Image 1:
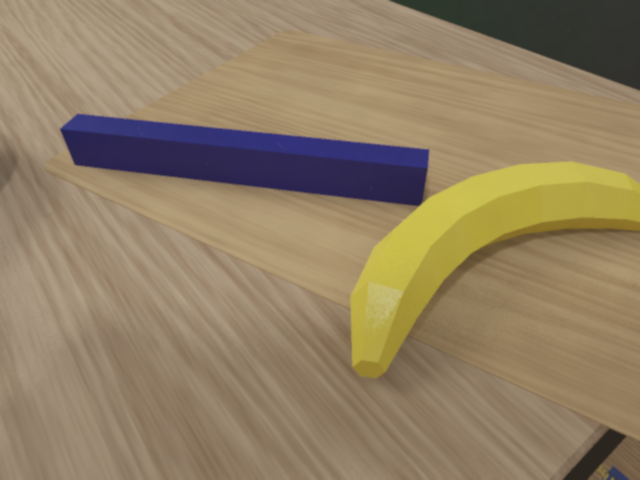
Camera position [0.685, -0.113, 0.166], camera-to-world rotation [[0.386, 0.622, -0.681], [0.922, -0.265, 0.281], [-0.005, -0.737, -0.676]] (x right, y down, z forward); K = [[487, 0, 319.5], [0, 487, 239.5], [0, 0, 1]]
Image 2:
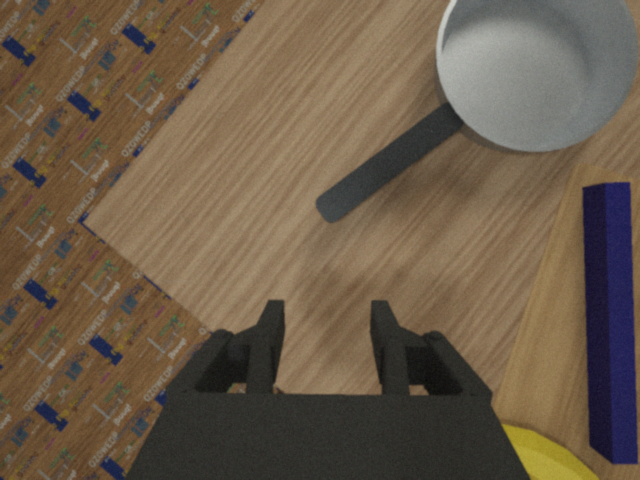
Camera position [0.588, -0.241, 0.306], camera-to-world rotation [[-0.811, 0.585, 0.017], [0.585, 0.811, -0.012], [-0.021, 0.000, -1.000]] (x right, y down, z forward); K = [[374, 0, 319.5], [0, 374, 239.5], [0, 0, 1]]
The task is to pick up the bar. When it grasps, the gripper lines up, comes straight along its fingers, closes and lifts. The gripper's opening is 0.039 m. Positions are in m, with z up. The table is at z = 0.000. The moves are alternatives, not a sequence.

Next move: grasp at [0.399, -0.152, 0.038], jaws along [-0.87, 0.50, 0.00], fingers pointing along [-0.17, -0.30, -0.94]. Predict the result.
The fingers miss it, and close on air.

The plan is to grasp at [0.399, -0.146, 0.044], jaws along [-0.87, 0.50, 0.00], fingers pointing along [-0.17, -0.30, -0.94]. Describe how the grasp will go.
The fingers miss it, and close on air.

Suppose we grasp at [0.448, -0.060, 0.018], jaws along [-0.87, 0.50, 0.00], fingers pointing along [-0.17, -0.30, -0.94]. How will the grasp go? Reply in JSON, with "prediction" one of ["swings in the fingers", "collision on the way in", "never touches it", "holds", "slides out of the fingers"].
{"prediction": "holds"}
